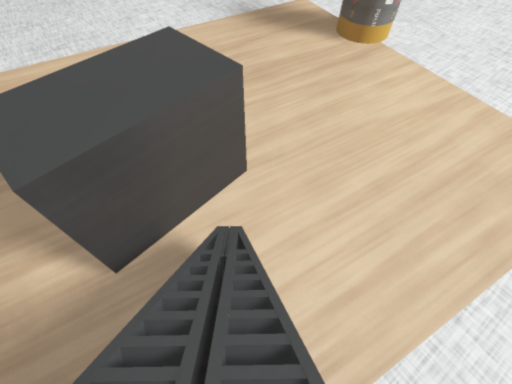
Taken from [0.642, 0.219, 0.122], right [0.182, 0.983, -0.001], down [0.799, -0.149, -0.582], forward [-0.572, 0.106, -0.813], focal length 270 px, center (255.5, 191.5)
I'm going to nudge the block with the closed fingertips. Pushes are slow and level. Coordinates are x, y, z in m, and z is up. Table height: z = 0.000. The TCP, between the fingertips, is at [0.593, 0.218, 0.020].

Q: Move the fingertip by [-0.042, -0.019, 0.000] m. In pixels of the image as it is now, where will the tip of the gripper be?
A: [180, 168]

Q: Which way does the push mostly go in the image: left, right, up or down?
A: up

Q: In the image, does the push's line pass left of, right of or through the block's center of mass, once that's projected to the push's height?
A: Right of it

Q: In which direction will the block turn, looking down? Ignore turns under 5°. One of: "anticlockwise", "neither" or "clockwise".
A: anticlockwise
